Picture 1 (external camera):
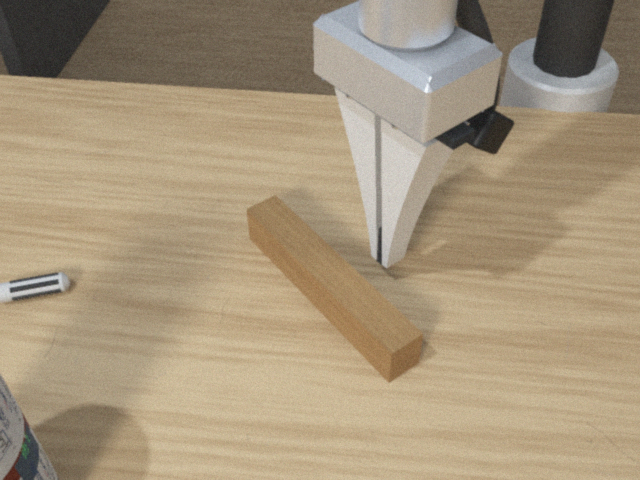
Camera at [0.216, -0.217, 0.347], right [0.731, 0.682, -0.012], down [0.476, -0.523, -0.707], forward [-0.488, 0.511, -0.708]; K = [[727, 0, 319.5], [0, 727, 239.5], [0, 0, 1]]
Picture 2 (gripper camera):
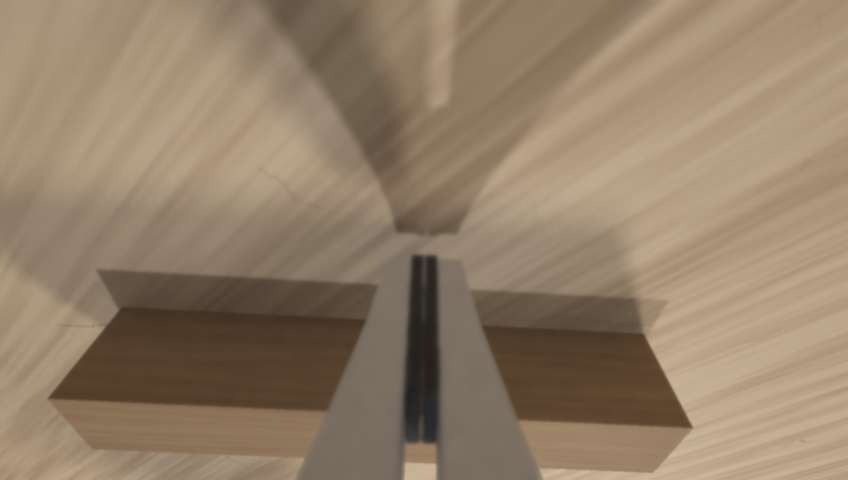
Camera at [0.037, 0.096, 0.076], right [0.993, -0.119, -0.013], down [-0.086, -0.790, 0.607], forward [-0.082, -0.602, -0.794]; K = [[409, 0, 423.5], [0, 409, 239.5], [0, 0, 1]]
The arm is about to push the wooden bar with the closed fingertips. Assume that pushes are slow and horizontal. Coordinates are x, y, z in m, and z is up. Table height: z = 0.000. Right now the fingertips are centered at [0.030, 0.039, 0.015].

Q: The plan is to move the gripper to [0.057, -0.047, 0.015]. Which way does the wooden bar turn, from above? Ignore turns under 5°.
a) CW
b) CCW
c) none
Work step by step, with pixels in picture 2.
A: The push goes from [424, 281] to [540, 467].
In picture 2, it goes mostly down.
The center of mass is at [382, 388]. Projected to the push's height, it's at [382, 393].
The push's line passes right of the center of mass.
Pushing down, right of the center of mass, turns it clockwise.
Answer: a
